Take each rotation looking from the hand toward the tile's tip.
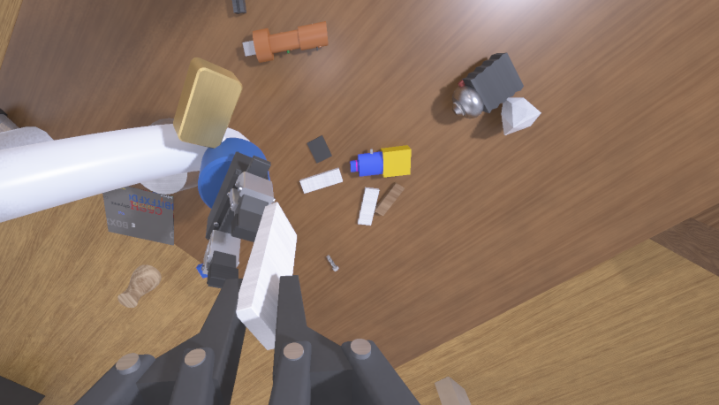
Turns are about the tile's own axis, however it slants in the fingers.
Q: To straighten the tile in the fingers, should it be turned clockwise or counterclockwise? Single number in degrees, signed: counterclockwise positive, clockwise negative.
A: -22
